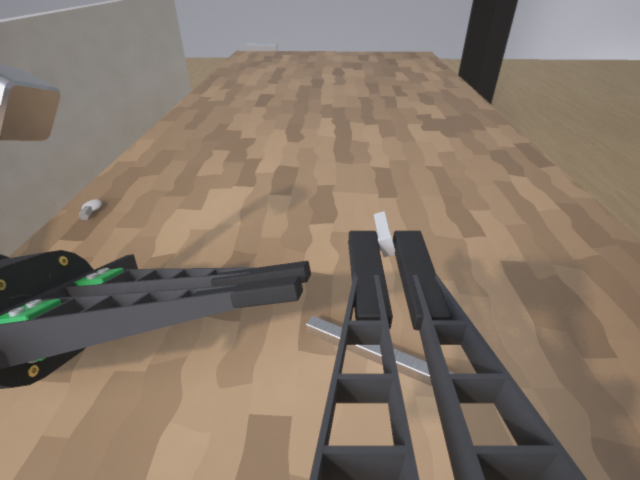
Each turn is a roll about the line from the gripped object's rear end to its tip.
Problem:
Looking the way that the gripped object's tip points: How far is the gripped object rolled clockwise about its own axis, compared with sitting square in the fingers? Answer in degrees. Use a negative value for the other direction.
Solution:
-18
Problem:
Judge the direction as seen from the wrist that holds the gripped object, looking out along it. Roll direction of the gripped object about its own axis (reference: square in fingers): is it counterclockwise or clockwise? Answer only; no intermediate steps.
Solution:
counterclockwise
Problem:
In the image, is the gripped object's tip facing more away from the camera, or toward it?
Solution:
away
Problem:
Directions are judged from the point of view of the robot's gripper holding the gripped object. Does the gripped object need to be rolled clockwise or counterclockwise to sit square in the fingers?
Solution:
clockwise
